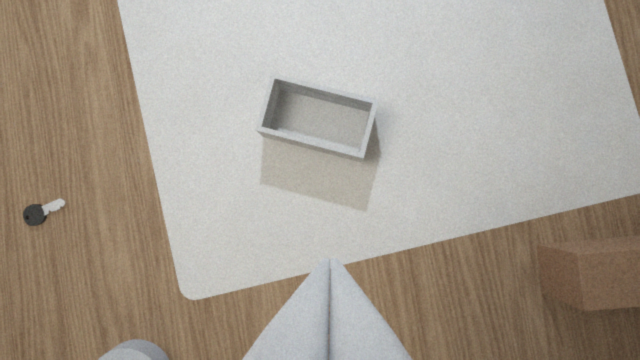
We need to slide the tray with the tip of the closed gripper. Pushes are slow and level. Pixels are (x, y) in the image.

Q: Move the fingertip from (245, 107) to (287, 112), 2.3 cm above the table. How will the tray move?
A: It slides along with almost no turn.
